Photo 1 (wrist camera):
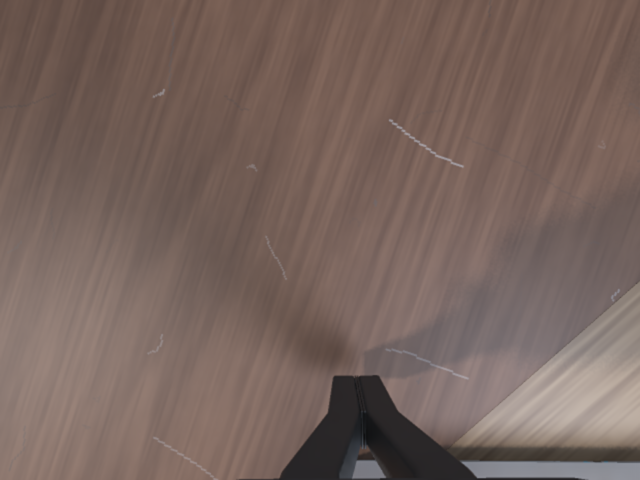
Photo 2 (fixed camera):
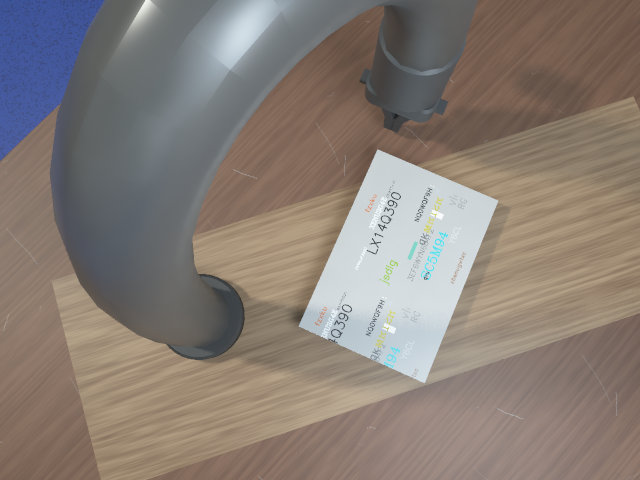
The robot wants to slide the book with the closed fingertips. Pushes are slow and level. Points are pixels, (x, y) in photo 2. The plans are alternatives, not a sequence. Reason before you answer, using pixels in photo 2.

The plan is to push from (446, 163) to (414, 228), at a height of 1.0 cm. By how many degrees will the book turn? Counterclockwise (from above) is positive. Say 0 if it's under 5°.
Center of mass: (398, 263)
Looking along the push, its line passes 0.1 cm right of the center of mass.
That leaves almost no lever to turn it.
Answer: 0

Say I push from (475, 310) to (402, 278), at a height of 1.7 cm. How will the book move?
Center of mass: (398, 263)
Looking along the push, its line passes 1.4 cm left of the center of mass.
Pushing on the left turns it clockwise.
Answer: It slides, and turns clockwise by about 10° (seen from above).
